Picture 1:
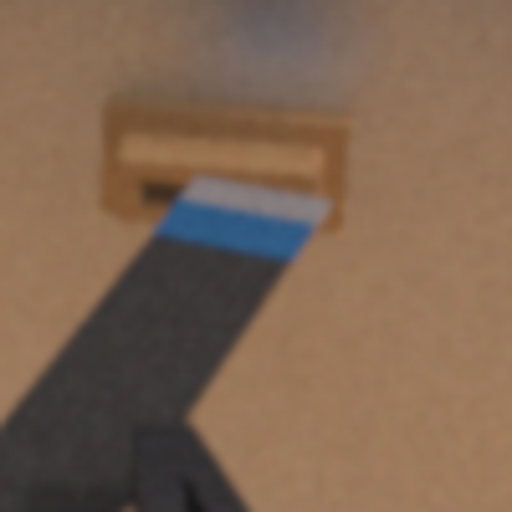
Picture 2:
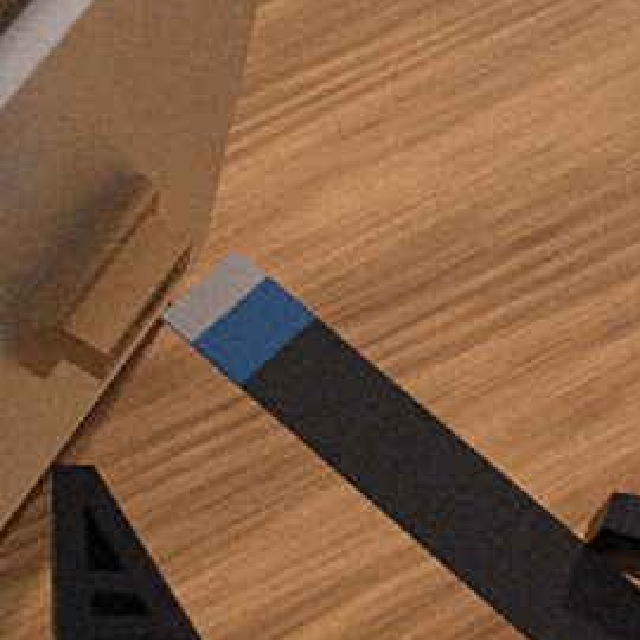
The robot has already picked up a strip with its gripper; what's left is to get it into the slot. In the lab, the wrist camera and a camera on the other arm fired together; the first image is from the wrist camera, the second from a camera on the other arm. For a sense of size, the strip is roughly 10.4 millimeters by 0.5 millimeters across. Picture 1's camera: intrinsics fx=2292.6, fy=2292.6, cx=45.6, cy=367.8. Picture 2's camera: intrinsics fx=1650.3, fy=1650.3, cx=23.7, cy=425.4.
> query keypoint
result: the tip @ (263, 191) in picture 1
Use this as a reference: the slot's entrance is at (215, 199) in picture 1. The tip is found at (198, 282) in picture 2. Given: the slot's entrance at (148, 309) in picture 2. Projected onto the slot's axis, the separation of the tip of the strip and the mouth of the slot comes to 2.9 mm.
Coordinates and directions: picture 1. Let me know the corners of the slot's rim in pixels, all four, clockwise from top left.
(140, 182), (292, 195), (291, 216), (139, 202)

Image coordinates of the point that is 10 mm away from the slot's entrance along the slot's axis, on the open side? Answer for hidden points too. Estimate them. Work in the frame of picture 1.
(200, 259)

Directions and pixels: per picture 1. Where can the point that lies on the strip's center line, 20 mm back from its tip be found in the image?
(173, 313)

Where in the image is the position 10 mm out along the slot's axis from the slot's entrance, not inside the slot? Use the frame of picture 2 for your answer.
(240, 362)

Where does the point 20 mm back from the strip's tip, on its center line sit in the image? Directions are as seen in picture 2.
(362, 423)

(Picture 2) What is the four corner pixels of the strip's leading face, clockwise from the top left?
(159, 314), (236, 248), (236, 251), (159, 317)

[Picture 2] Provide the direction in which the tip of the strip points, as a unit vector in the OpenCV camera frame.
[-0.70, -0.65, 0.31]

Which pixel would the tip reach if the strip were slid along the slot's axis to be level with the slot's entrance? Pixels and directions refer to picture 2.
(171, 267)

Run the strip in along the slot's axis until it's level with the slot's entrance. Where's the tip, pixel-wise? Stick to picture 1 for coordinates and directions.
(266, 175)

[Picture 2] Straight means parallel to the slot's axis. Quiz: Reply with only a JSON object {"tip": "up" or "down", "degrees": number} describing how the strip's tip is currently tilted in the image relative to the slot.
{"tip": "up", "degrees": 10.6}

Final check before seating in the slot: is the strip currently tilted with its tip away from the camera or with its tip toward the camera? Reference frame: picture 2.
It is tilted with its tip 6.0° away from the camera.

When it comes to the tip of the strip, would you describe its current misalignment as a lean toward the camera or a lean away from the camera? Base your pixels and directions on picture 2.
Away

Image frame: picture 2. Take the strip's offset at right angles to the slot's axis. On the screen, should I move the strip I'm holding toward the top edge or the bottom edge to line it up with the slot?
bottom
